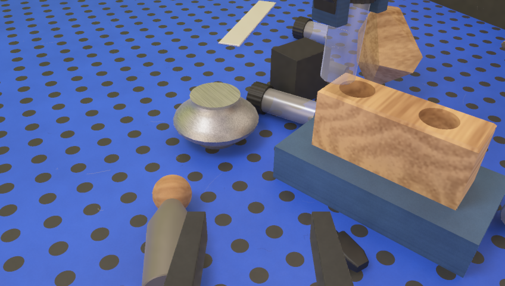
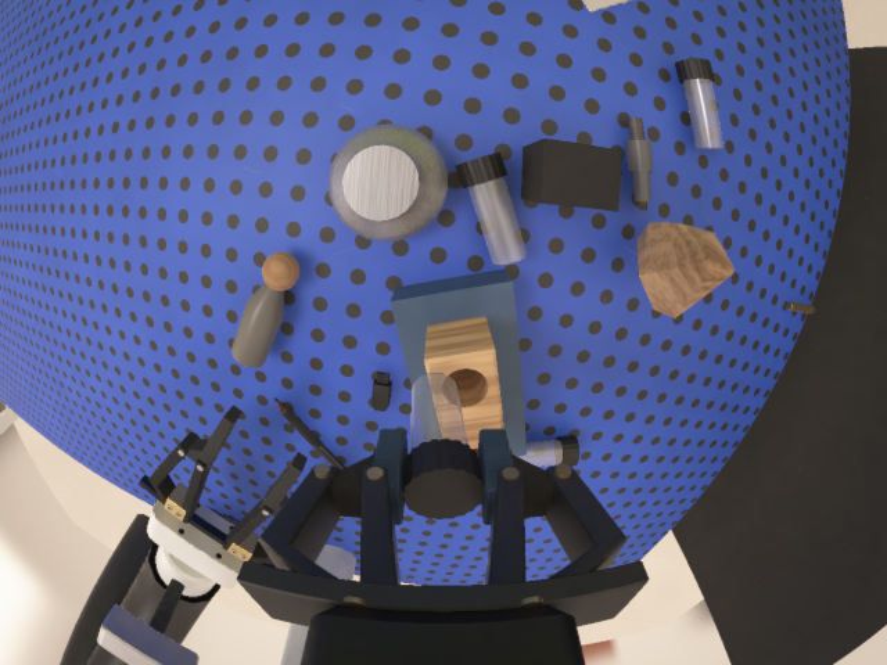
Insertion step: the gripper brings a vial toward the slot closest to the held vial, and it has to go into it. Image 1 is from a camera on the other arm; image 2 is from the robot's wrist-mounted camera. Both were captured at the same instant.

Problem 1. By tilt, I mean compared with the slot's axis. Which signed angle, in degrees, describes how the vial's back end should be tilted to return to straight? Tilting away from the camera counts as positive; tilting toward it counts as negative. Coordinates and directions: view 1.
-3.6°
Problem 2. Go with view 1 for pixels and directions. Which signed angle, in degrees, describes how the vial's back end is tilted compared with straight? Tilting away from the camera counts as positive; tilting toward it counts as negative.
+3.6°
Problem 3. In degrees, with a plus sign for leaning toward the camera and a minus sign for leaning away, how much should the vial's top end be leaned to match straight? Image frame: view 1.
+3.6°
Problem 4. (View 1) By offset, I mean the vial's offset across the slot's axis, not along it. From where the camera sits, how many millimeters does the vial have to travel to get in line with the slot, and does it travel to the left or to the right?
11.7 mm, to the right
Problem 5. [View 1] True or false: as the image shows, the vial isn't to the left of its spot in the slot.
False
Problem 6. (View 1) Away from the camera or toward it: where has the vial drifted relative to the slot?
Toward it
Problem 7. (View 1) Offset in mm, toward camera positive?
8.0 mm
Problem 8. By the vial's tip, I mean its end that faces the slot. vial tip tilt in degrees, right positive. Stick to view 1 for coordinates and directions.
-1.7
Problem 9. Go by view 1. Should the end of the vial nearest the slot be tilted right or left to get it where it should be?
right
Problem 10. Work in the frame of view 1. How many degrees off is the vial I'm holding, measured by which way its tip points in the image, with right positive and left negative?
-1.7°
